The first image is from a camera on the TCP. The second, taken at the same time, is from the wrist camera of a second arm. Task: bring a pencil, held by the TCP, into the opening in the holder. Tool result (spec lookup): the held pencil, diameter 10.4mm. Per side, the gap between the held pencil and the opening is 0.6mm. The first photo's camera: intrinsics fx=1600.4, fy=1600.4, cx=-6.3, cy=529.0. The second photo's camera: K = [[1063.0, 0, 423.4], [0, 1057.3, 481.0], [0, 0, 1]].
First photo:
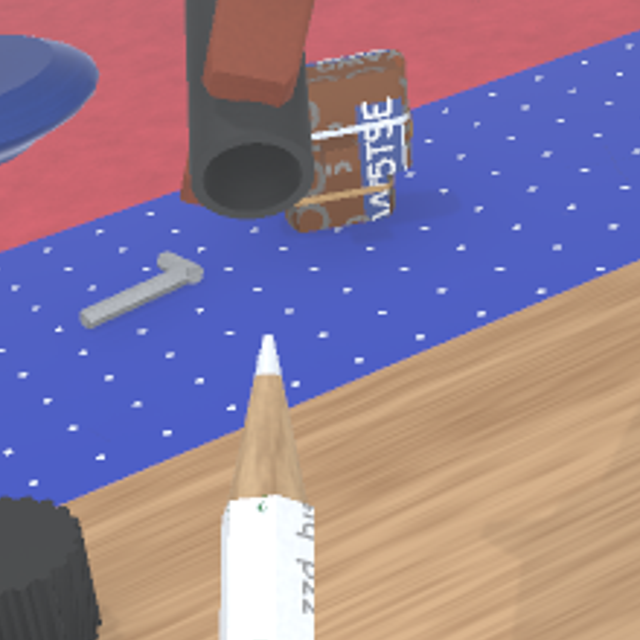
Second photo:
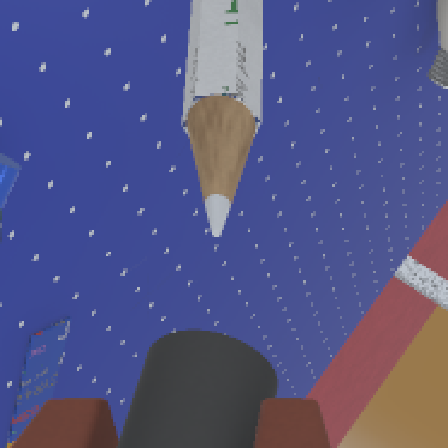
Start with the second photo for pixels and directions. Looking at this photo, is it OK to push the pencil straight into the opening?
Not yet. Tilt the pencil's rear end 9° right and 5° closer to the camera, pivoting on its leading end. Move the pencil 3.9 mm right. Then push it straight in.
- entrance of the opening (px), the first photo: (252, 178)
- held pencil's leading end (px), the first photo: (268, 336)
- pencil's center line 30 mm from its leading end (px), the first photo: (266, 590)
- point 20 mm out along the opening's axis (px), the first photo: (259, 314)
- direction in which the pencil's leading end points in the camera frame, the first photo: [0.06, -0.94, 0.34]
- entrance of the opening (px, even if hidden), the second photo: (212, 374)
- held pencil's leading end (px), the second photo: (216, 233)
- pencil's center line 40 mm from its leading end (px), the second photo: (225, 42)
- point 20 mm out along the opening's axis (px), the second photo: (247, 246)
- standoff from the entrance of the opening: 20.3 mm
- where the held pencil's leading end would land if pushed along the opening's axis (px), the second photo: (177, 363)
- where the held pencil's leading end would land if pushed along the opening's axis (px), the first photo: (260, 199)

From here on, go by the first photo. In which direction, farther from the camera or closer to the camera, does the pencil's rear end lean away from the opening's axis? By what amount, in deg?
farther, 10°

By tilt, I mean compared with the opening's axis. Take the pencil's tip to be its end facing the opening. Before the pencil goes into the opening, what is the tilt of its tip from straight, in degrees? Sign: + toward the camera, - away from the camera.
+10°
